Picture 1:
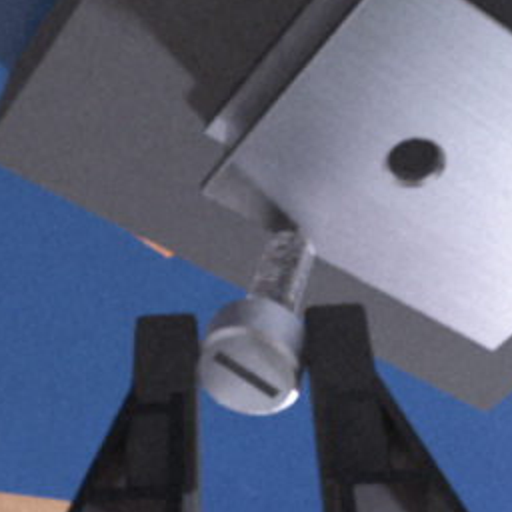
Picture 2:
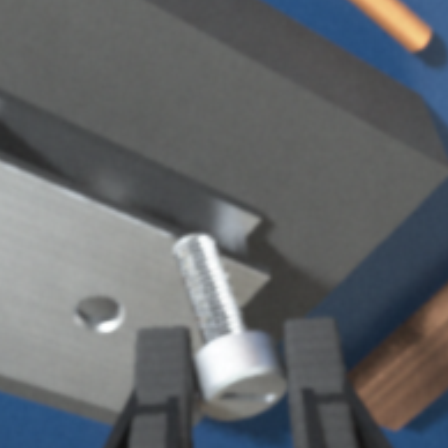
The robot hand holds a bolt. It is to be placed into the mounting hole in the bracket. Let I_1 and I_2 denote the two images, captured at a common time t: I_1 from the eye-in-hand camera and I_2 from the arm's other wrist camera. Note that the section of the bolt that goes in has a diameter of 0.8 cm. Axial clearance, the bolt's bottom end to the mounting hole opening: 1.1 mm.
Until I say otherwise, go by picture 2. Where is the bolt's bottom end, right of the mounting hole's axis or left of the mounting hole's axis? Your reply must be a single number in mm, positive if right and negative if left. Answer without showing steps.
18
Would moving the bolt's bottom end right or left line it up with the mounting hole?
Left
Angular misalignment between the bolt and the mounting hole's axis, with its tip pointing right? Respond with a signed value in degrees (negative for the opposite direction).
-12
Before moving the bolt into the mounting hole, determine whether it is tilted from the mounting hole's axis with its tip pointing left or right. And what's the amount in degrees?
12 degrees left
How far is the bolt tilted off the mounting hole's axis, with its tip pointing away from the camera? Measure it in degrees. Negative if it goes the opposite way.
-8
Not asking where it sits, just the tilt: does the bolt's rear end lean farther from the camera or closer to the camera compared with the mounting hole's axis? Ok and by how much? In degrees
8 degrees farther
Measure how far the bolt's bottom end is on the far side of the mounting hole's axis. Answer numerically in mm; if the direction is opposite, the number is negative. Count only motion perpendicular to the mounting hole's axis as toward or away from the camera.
-18
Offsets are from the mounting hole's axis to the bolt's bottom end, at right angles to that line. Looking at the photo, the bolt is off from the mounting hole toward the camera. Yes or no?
Yes
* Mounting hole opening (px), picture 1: (414, 163)
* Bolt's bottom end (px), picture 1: (290, 250)
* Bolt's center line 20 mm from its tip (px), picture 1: (264, 323)
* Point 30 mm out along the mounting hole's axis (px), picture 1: (439, 298)
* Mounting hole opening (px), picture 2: (98, 313)
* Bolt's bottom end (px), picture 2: (193, 247)
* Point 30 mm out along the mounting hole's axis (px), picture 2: (95, 445)
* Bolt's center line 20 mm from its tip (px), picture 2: (225, 336)
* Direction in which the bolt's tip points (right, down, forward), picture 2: [-0.31, -0.73, 0.61]
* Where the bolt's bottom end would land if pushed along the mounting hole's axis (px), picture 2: (193, 243)
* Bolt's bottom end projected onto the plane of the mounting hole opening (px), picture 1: (290, 246)
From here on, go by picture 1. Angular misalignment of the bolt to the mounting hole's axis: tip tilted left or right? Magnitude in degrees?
11 degrees right
